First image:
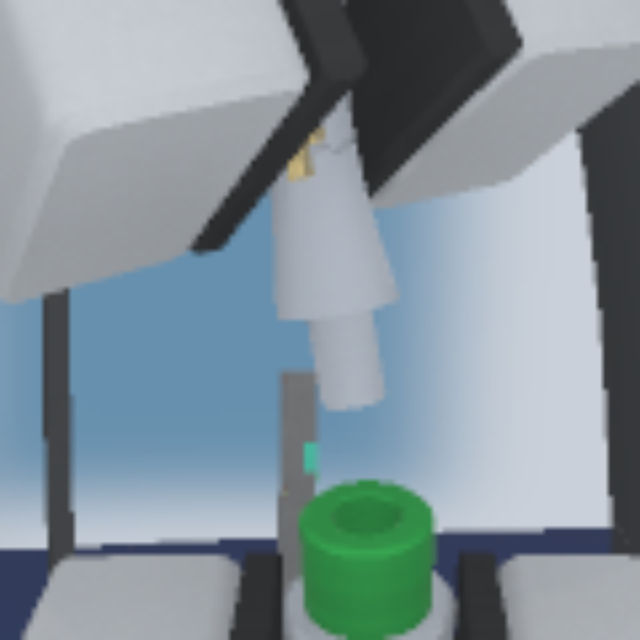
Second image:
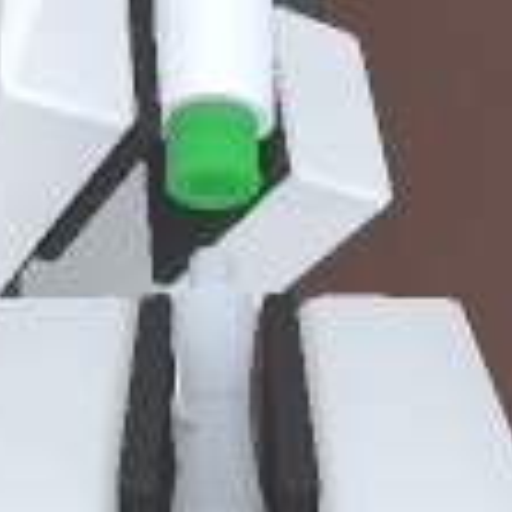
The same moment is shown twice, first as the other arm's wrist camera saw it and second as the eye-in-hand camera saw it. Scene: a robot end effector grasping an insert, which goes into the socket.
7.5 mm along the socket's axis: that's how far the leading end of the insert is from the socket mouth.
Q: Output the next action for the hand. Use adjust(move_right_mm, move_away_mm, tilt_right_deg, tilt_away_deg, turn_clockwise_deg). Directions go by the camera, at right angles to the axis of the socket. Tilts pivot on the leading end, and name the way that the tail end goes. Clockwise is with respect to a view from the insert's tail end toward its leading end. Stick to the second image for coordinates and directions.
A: adjust(0.0, 1.1, -1, 18, 0)
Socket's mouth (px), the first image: [366, 513]
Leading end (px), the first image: [354, 401]
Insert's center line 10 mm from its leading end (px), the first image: [325, 238]
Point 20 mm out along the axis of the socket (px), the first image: [360, 211]
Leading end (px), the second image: [212, 260]
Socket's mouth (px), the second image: [212, 189]
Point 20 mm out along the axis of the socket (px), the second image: [212, 404]
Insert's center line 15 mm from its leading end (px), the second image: [215, 404]
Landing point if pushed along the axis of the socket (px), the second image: [212, 183]
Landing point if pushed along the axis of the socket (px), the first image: [357, 505]

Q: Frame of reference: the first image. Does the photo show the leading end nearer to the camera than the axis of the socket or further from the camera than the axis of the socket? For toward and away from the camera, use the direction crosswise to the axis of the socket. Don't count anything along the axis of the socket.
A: Further
